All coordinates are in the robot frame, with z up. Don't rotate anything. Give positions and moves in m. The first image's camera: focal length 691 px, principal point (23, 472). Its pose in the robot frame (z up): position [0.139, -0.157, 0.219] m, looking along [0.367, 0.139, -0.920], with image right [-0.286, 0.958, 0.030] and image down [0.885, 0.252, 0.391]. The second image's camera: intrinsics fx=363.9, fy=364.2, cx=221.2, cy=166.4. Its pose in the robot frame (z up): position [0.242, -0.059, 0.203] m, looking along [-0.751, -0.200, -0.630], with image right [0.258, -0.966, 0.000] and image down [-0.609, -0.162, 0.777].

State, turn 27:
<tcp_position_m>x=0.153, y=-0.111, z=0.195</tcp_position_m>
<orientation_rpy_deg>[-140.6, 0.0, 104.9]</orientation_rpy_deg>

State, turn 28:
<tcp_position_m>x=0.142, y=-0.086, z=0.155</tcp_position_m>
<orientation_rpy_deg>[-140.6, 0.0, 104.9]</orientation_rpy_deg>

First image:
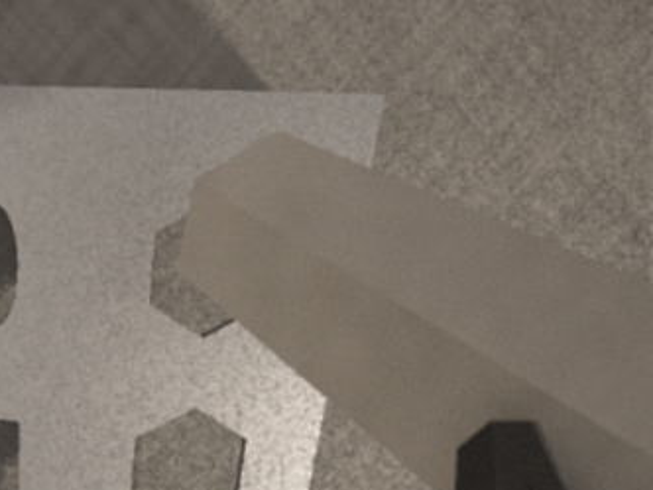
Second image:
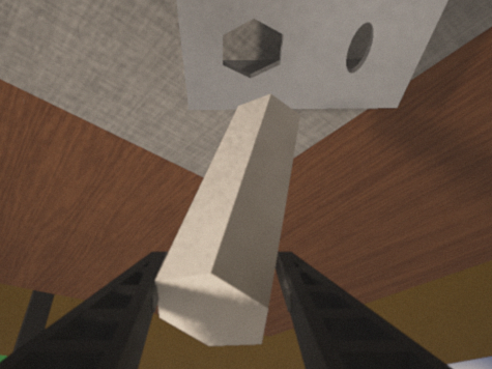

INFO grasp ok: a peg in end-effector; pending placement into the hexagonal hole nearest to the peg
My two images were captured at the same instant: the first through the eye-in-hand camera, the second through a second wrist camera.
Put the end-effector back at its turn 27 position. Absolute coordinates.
x=0.153, y=-0.111, z=0.195
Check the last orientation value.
[-140.6, 0.0, 104.9]
